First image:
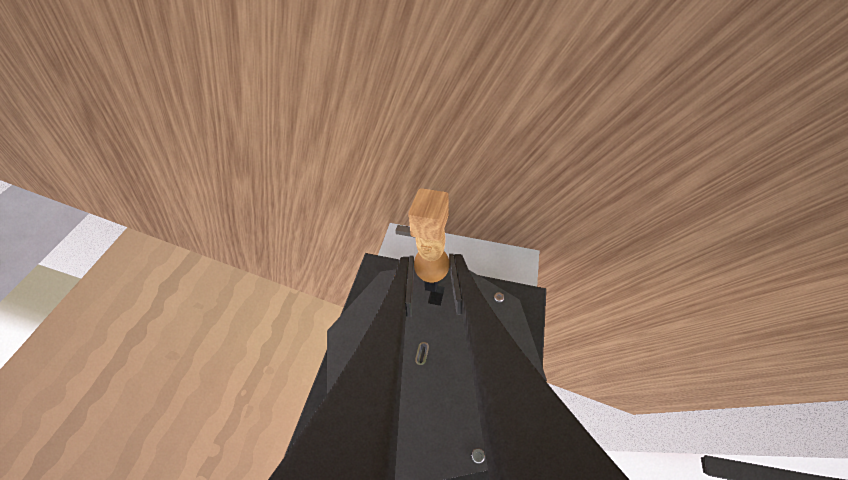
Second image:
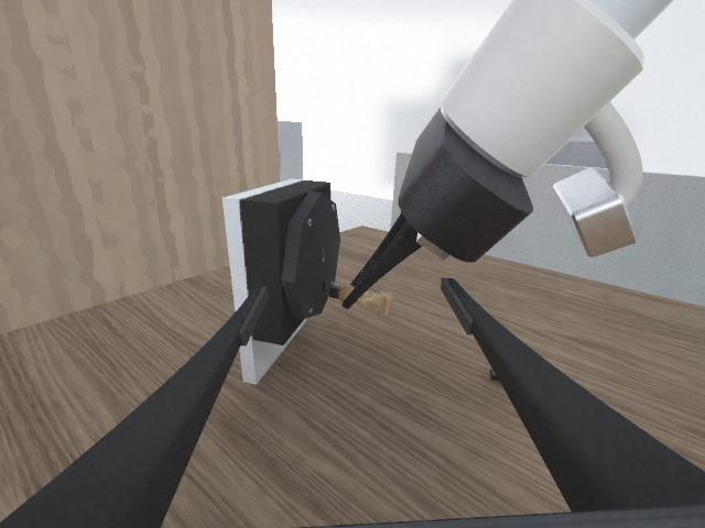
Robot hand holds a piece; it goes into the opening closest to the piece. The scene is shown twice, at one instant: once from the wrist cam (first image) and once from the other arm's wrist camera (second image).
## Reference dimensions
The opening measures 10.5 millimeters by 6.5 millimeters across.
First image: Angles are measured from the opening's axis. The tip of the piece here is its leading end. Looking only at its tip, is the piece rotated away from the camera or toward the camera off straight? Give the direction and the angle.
Toward the camera, 7°

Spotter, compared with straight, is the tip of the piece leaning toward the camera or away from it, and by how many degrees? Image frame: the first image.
Toward the camera, 7°

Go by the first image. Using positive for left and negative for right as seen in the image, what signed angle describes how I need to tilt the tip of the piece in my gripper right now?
2°

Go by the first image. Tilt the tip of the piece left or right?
Left

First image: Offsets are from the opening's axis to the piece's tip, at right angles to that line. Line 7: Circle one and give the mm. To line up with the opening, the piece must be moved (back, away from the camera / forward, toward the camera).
Forward, toward the camera, 3.2 mm

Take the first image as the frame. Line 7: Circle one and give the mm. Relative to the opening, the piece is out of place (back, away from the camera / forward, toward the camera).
Back, away from the camera, 3.2 mm

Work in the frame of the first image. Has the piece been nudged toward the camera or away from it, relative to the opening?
Away from it

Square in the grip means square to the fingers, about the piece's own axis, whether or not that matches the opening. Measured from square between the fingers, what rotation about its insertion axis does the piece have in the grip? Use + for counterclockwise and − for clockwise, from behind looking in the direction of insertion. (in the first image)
-17°

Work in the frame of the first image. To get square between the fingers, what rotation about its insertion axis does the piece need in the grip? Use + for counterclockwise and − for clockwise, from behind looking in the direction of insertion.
17°

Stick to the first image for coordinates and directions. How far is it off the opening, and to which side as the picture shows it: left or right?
1.9 mm to the left

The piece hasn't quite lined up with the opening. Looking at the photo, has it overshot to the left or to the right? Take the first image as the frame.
It has overshot to the left.
